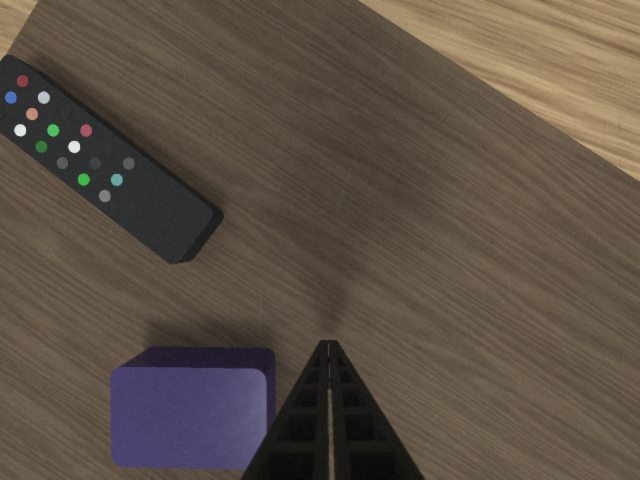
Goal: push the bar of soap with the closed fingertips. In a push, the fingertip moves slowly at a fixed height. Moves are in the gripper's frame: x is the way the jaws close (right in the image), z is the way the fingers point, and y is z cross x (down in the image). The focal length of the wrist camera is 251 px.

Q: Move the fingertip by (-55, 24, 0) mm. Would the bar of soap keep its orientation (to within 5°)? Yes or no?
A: Yes
